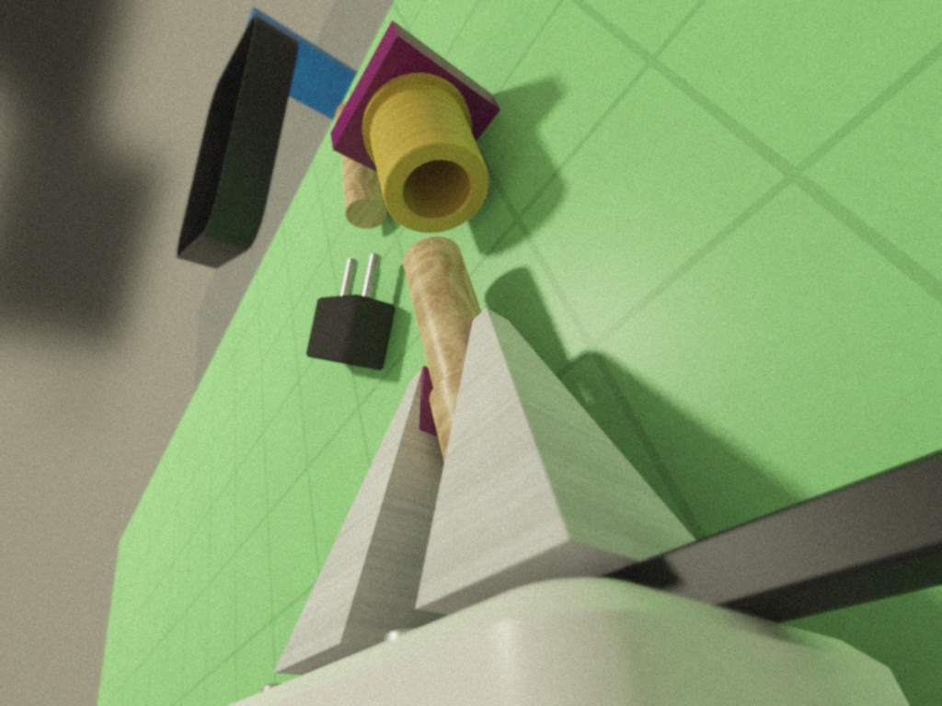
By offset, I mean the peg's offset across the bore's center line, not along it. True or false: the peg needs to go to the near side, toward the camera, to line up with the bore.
True

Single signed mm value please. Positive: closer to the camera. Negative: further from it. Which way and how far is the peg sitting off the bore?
-8.0

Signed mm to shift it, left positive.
-6.6 mm

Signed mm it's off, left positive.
6.6 mm

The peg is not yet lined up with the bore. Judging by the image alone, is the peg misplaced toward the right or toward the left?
Toward the left
